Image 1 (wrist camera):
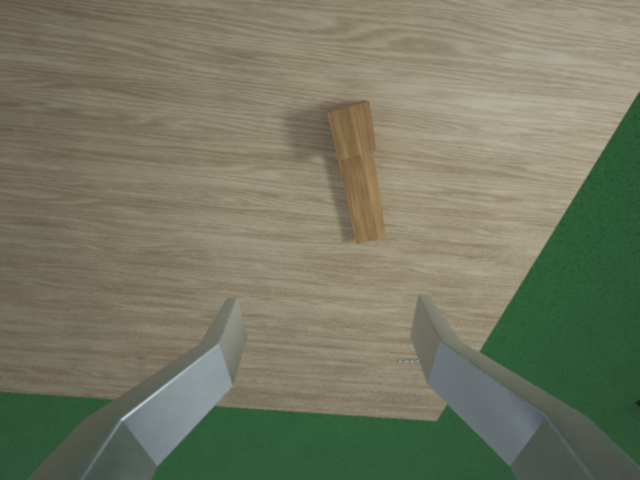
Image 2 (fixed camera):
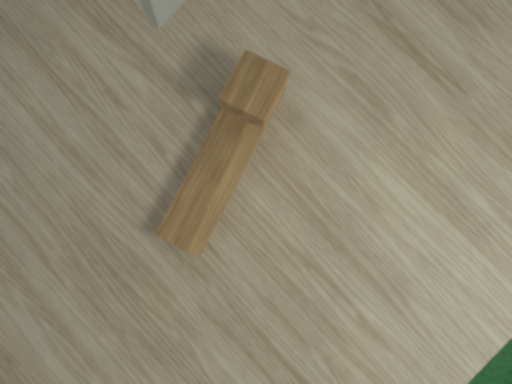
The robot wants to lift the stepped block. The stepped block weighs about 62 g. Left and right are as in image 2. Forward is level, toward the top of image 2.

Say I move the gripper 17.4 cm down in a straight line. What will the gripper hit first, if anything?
Nothing
